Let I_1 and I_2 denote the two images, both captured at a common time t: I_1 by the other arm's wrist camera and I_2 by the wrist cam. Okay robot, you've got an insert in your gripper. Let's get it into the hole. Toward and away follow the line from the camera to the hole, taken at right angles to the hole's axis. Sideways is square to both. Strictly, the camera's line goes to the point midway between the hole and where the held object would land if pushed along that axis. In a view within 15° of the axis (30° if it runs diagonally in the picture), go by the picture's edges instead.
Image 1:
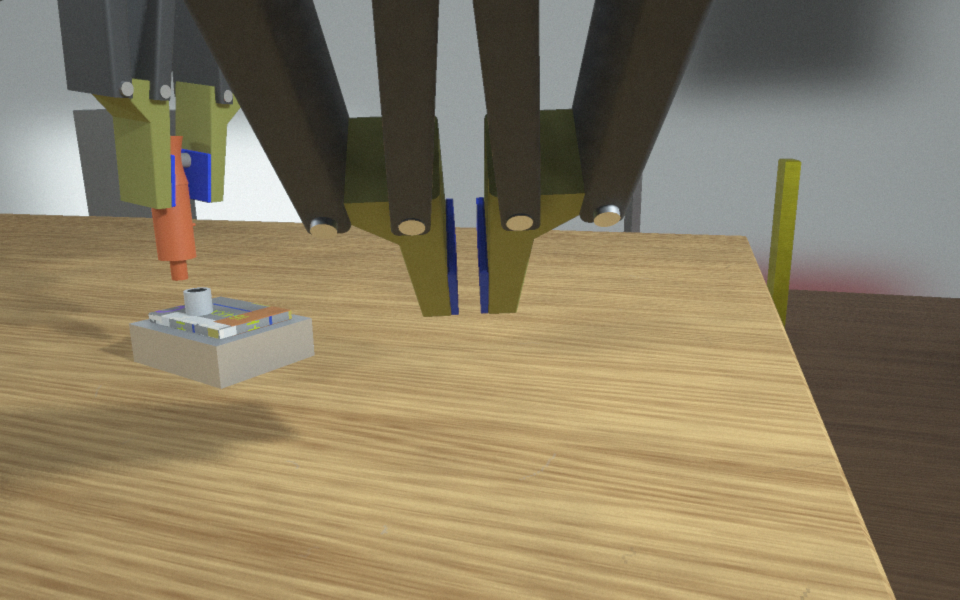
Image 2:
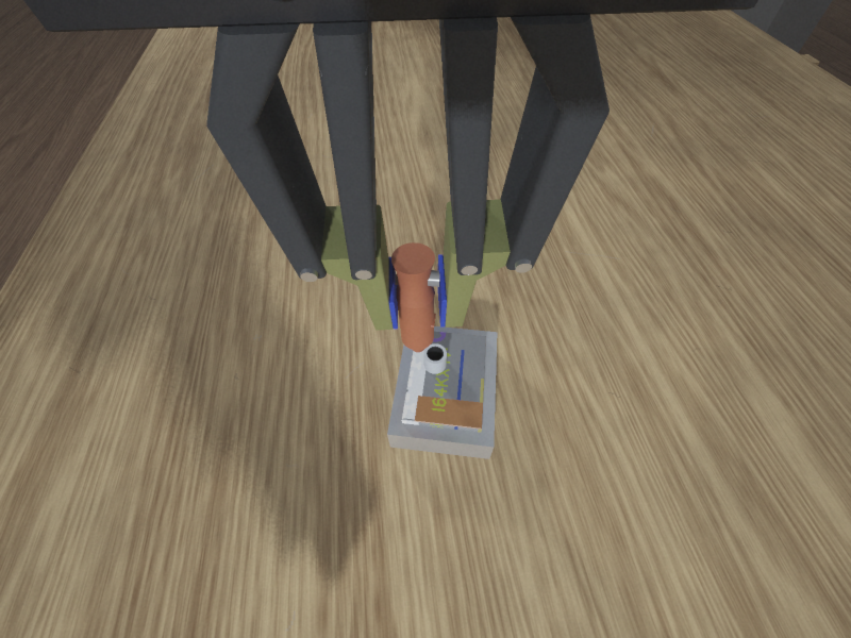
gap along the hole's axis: 6.1 mm
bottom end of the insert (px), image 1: (180, 279)
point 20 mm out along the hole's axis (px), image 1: (191, 242)
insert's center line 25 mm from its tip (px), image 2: (416, 313)
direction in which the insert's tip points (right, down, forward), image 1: [0.01, 0.97, 0.24]
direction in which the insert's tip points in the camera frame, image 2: [0.02, 0.58, 0.81]
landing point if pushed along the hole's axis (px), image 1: (182, 294)
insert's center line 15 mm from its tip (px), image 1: (175, 242)
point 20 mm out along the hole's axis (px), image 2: (435, 328)
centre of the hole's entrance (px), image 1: (197, 290)
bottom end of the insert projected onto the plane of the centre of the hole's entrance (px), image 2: (418, 354)
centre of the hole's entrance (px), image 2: (435, 353)
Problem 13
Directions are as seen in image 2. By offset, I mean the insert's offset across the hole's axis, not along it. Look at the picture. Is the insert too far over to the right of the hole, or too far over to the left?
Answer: left
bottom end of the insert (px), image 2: (418, 346)
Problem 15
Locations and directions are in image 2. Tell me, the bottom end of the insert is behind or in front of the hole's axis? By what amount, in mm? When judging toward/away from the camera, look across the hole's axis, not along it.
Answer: 0.0 mm
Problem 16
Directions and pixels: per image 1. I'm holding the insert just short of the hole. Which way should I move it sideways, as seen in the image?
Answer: Right.
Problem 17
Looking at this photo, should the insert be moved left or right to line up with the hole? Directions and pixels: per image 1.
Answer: It should be moved right.
